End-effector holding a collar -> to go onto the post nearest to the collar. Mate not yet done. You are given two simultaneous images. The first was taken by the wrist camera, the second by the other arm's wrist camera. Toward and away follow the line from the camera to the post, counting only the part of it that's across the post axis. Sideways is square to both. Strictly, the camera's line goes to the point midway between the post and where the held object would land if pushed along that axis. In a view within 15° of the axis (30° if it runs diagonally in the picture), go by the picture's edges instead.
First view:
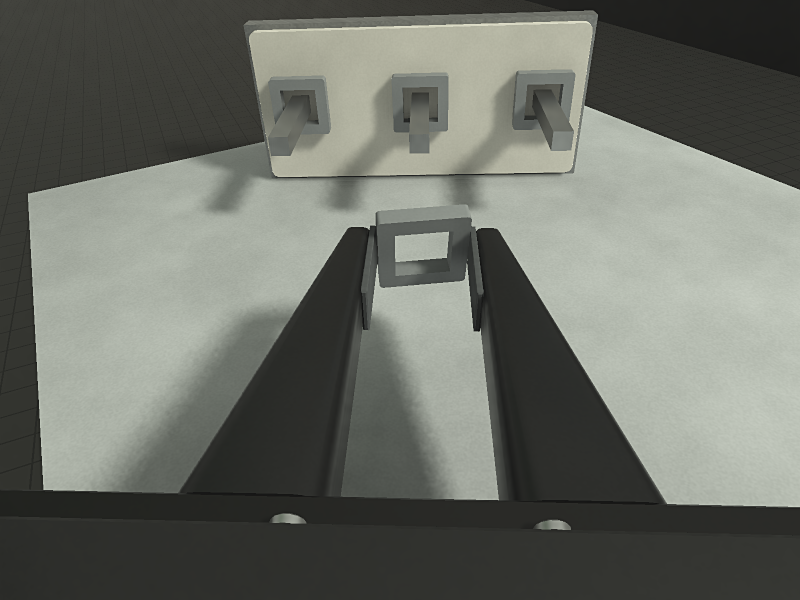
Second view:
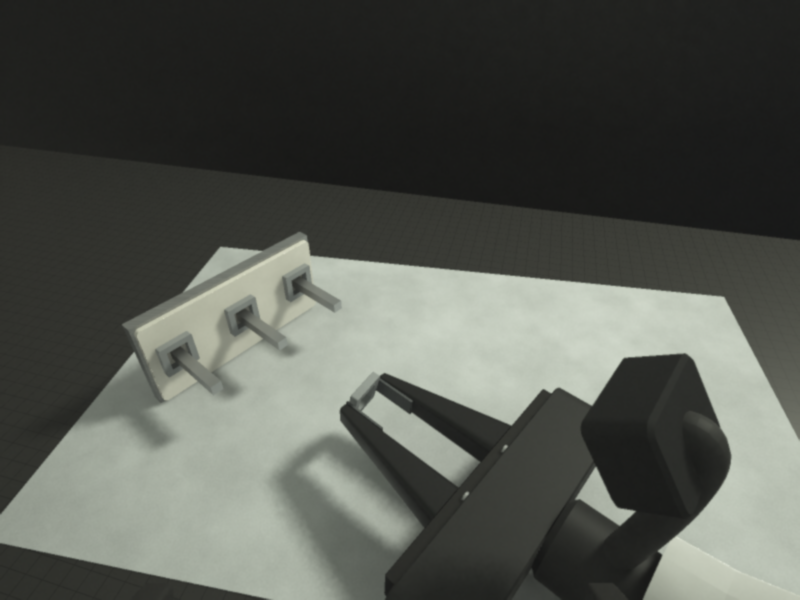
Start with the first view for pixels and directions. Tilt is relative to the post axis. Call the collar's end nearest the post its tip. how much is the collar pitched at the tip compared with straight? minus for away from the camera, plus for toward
+13°
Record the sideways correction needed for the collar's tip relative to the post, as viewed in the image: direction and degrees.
Right, 8°
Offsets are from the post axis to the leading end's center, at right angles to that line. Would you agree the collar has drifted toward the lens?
Yes
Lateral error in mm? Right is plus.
1 mm
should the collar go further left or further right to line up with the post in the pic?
further left
